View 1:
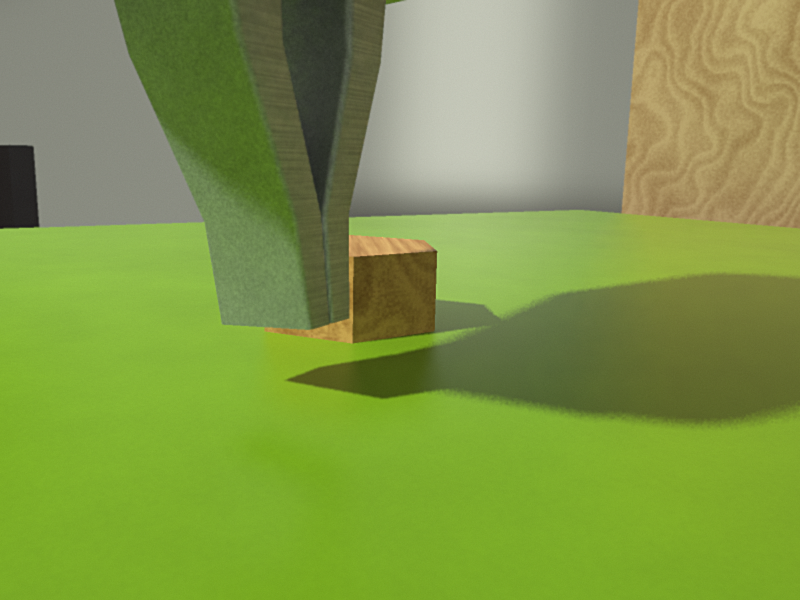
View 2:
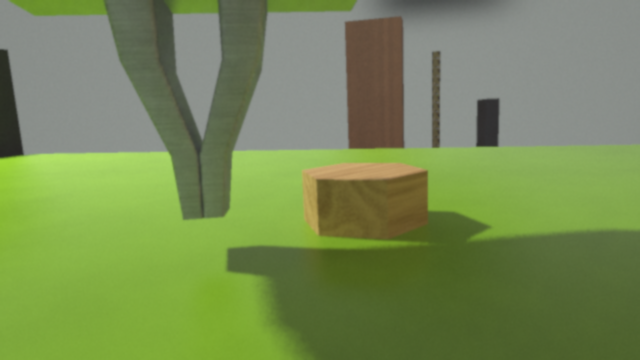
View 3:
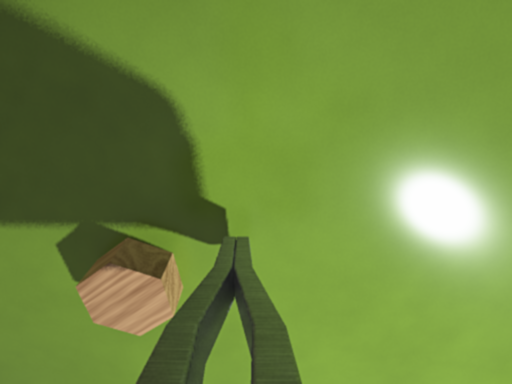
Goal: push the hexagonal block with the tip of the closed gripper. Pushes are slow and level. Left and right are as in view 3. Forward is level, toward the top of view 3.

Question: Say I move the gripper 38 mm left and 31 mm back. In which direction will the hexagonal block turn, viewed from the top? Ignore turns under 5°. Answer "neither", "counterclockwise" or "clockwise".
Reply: clockwise

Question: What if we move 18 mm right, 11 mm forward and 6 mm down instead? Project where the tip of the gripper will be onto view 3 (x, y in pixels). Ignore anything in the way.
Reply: (276, 225)

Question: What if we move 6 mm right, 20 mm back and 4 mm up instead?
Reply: (249, 292)

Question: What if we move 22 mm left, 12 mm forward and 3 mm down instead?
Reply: (188, 226)

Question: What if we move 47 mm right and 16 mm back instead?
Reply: (335, 280)
